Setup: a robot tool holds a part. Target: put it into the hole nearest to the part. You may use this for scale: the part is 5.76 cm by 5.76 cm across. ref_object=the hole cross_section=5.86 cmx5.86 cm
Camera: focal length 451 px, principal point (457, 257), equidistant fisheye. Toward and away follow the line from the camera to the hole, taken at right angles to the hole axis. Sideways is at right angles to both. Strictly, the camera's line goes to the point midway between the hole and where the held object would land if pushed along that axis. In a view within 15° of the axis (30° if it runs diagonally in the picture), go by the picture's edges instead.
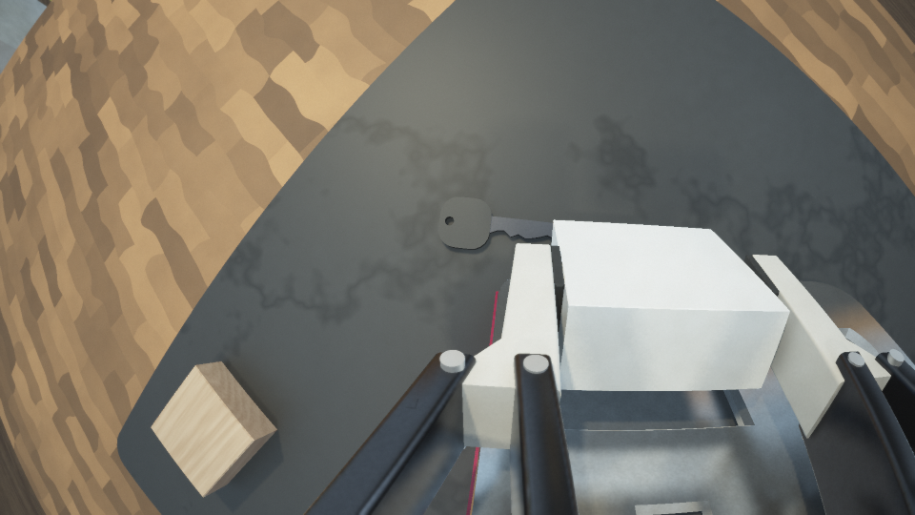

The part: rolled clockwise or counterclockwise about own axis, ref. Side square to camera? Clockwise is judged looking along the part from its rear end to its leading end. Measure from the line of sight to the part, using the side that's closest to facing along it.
Counterclockwise
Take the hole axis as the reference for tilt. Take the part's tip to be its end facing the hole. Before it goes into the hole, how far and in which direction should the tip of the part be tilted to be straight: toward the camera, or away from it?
3° away from the camera
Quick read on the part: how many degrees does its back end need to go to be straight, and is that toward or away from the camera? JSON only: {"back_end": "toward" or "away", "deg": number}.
{"back_end": "toward", "deg": 3}
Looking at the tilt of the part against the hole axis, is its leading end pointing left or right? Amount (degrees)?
1 degree right
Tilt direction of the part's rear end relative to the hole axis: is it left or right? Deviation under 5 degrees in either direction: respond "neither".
neither
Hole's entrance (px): (636, 357)
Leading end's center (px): (644, 331)
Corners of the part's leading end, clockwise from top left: (548, 284), (698, 290), (760, 388), (557, 390)
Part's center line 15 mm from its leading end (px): (653, 287)
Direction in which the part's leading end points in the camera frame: [0.01, 0.92, 0.40]
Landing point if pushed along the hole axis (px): (637, 357)
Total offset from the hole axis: 0 mm
